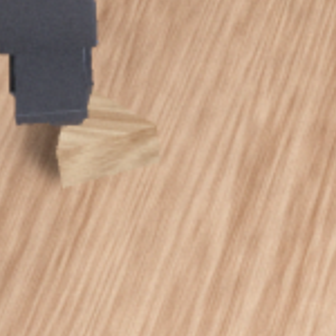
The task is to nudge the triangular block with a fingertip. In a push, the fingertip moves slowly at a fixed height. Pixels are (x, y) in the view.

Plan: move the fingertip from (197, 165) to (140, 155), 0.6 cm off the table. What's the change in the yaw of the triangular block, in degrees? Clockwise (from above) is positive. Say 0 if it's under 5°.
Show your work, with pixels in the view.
In the view, it goes mostly left.
The center of mass is at (98, 136). Projected to the push's height, it's at (99, 148).
The push's line passes through the center of mass.
Pushing left, through the center of mass, slides it with almost no turn.
Answer: 0
